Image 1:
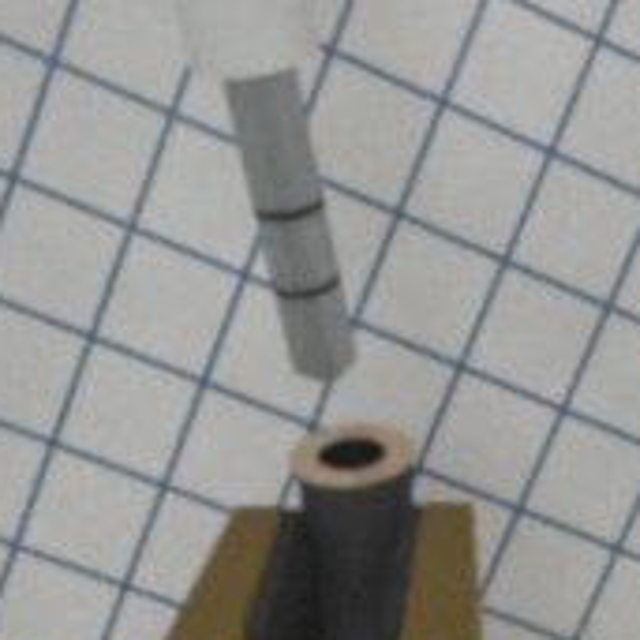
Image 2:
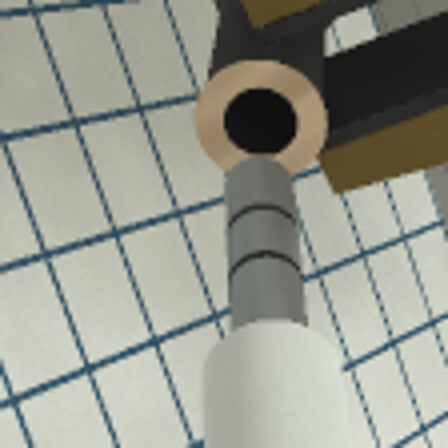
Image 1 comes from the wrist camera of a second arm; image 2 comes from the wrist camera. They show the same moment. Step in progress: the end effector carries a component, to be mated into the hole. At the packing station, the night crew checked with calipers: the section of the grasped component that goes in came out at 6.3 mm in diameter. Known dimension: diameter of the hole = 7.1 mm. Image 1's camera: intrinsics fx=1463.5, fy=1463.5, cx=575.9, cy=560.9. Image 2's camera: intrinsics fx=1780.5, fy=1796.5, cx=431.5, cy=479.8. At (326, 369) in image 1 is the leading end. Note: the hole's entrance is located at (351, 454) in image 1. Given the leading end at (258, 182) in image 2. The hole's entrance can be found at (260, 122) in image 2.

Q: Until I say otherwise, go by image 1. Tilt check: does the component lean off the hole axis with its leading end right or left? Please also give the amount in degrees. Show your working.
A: Leading end at (326, 369)
30 mm back along its center line: (255, 55)
If it were straight, that would be at (286, 47)
The difference has a component of 31.8 px left
At about 12.09 px/mm, that's 31.8 / 12.09 = 2.6 mm
Its back end leans asin(2.6 / 30) = 5° that way, so its leading end points right
Answer: 5 degrees right

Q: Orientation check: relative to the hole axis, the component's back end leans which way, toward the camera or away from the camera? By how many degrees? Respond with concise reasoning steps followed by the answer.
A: If it were straight, the component would be seen about 65° from end-on
It's seen about 62° from end-on
Its back end leans 65 - 62 = 3° toward the camera, so its leading end points away from the camera
Answer: 3 degrees toward

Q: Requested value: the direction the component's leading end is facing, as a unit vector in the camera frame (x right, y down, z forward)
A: [0.10, 0.79, 0.60]

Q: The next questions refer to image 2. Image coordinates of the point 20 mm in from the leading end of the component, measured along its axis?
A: (267, 306)

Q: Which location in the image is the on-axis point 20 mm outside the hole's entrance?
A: (247, 226)

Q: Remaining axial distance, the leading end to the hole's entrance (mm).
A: 9.1 mm

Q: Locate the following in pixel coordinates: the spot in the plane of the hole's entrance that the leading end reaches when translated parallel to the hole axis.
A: (264, 137)

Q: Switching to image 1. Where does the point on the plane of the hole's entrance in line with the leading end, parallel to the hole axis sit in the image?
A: (336, 452)
